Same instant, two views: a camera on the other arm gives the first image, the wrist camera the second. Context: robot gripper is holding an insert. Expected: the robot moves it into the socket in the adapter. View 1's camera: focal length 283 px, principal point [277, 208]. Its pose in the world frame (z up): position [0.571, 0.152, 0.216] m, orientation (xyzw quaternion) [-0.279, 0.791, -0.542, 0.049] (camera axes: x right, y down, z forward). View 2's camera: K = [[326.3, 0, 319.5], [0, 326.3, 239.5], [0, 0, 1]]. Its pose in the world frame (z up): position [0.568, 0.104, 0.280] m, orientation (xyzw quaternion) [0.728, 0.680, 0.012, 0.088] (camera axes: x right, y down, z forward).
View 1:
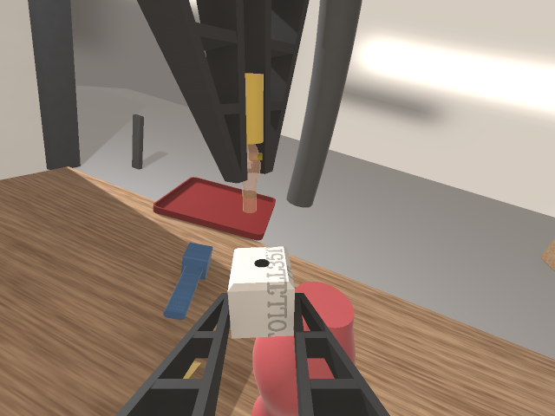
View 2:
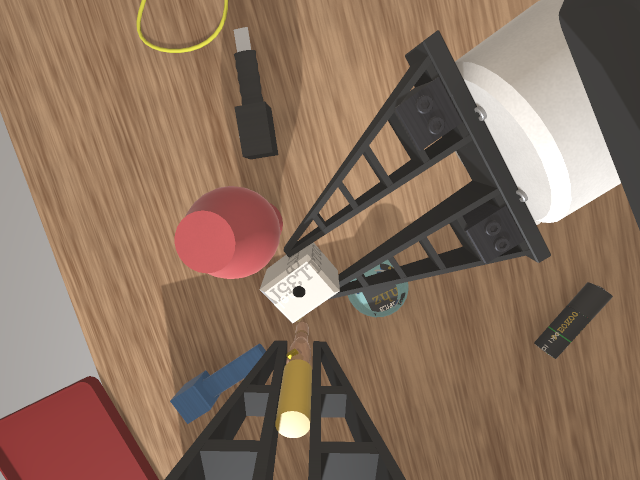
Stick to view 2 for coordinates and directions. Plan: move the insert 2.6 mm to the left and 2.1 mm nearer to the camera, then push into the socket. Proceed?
No. Tilt the insert's rear end 2° further from the camera, pivoting on its leading end. Then make that move, and slide it straight in.
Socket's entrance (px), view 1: [261, 263]
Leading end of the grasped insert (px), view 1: [249, 210]
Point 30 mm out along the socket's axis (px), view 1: [259, 176]
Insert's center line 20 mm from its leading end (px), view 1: [248, 145]
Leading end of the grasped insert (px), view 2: [302, 327]
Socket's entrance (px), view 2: [299, 291]
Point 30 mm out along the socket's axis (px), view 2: [292, 341]
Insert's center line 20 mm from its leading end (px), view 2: [298, 368]
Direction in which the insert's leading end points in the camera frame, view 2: [0.01, -0.32, 0.95]
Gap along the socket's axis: 19.4 mm
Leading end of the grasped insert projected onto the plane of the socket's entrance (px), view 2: [305, 297]
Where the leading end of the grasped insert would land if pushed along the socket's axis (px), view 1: [252, 264]

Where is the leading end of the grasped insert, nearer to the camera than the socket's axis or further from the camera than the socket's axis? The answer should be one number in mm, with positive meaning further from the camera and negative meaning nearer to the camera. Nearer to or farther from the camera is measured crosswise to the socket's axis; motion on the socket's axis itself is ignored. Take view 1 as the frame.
-0.3
